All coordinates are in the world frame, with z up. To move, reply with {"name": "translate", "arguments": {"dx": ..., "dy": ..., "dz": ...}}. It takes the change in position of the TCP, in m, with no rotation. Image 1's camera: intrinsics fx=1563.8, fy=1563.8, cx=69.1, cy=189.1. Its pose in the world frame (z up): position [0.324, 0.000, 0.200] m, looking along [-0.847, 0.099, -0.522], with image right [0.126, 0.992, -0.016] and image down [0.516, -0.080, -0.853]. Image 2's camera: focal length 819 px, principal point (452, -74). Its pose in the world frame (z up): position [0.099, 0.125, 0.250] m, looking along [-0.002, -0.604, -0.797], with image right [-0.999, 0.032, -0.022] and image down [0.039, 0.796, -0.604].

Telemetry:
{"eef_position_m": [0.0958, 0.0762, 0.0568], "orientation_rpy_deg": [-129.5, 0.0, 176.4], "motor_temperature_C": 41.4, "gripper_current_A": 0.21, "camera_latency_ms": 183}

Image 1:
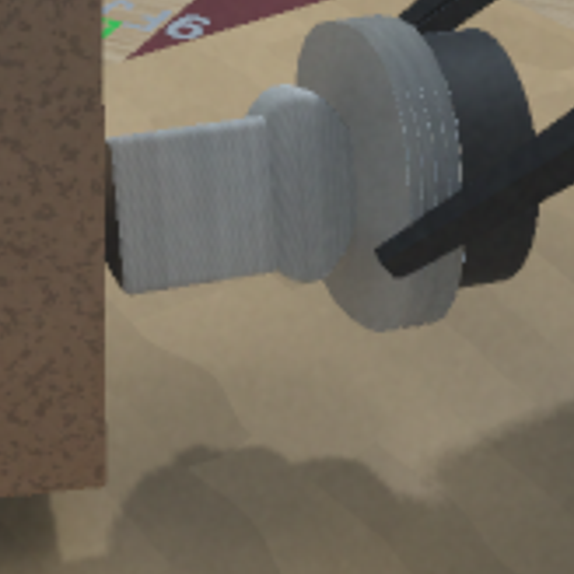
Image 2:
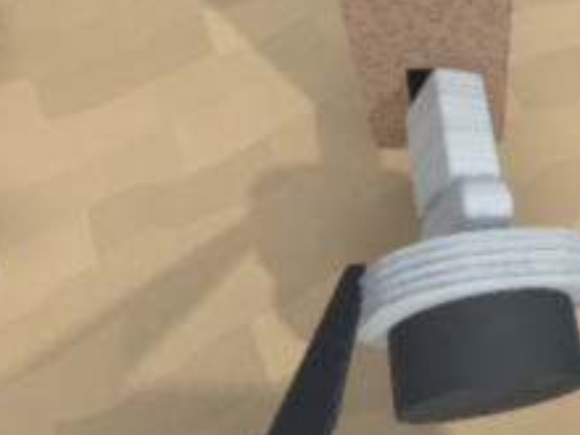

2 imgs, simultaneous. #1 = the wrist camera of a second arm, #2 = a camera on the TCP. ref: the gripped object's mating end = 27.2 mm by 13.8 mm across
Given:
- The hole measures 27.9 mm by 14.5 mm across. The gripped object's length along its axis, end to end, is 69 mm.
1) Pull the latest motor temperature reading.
41.4 C

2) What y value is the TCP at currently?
0.0762
